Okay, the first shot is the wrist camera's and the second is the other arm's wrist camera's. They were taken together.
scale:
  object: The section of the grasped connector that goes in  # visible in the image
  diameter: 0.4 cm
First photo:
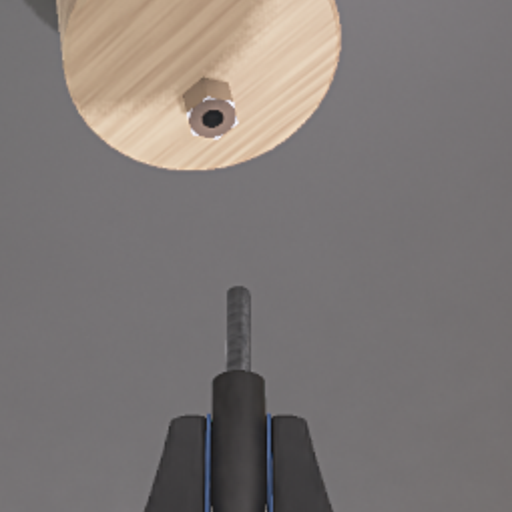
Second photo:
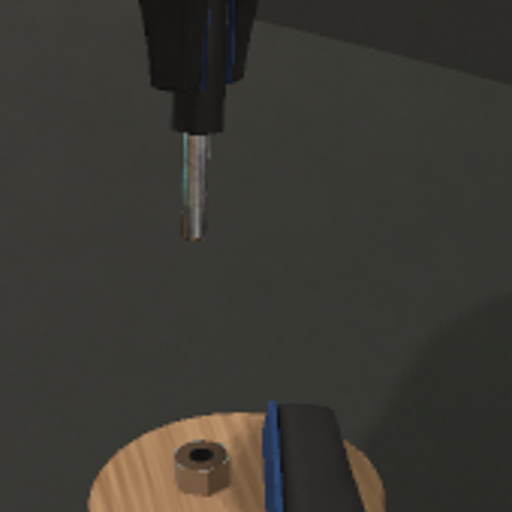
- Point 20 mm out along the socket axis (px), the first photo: [230, 195]
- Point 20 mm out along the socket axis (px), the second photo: [196, 356]
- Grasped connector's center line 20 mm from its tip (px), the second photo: [197, 116]
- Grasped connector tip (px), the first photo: [238, 290]
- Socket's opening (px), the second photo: [201, 455]
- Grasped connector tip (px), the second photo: [192, 238]
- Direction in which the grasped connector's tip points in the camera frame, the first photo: [-0.01, -0.89, 0.46]
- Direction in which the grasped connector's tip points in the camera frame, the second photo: [-0.03, 0.93, 0.37]
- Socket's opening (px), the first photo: [212, 118]
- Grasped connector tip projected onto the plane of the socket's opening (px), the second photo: [202, 447]
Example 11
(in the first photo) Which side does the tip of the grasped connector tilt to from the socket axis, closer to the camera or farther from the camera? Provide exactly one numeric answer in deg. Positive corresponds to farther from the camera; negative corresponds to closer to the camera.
+1
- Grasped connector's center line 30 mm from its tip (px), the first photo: [238, 452]
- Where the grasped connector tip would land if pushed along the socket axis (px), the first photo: [201, 124]
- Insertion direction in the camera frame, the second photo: [0.06, 0.86, 0.51]
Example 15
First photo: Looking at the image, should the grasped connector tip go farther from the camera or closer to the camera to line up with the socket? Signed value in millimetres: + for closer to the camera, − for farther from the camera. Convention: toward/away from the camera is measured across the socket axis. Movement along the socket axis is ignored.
+1
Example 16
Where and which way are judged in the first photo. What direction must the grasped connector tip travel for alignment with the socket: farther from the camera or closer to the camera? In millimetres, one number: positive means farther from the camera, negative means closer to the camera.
-1
